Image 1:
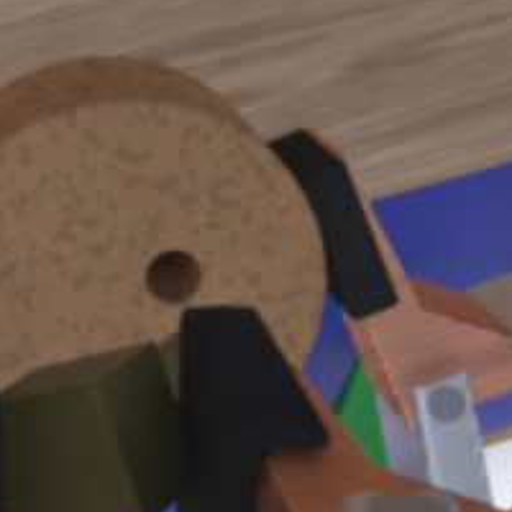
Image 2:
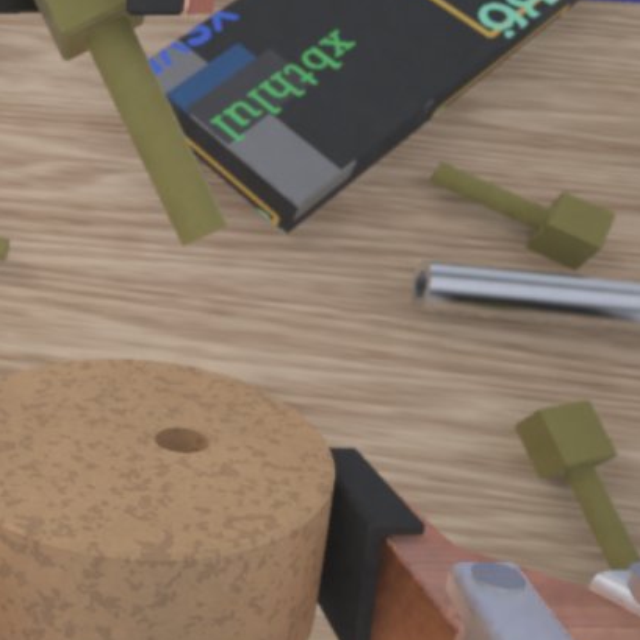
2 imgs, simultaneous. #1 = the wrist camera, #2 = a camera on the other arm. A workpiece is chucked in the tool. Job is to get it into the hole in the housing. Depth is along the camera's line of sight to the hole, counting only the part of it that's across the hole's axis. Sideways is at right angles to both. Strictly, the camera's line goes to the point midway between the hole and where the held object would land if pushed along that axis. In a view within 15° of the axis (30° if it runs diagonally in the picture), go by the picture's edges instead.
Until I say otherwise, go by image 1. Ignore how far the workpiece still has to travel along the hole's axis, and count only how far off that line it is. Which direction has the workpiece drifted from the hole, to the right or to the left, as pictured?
It has drifted to the right.
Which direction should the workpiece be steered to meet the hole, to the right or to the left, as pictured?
It should be steered to the left.
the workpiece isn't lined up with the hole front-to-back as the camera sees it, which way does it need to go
back, away from the camera
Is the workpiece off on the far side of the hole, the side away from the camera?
No
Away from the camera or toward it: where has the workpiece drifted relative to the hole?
Toward it
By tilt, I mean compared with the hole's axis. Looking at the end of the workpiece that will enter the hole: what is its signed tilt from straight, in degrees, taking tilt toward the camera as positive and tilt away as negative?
-22°
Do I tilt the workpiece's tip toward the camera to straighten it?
Yes.
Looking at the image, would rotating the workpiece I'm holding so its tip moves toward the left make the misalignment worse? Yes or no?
No
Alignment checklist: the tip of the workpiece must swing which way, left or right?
left
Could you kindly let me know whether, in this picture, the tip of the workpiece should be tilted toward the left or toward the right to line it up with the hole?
The tip should be tilted toward the left.
